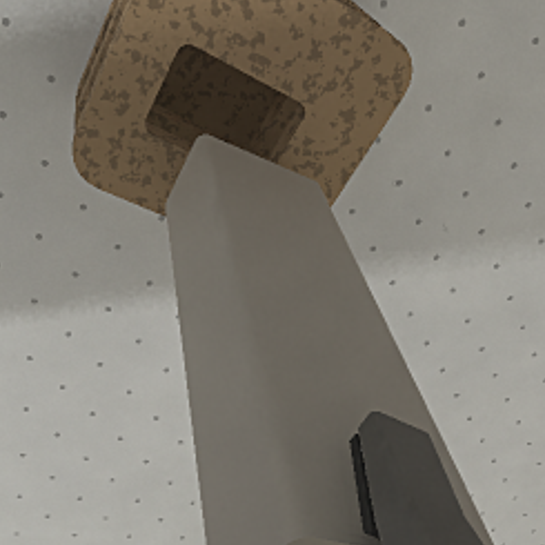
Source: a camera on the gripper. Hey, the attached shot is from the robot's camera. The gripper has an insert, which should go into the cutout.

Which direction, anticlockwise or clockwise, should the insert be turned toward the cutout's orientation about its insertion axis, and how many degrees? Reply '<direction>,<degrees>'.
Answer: clockwise,2
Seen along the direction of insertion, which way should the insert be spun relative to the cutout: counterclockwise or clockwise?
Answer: It should be spun clockwise.
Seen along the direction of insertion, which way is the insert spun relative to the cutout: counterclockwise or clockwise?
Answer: It's spun counterclockwise.
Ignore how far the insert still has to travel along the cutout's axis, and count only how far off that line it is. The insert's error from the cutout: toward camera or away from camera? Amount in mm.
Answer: Away from camera, 18 mm.
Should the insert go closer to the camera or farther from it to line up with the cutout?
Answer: Closer
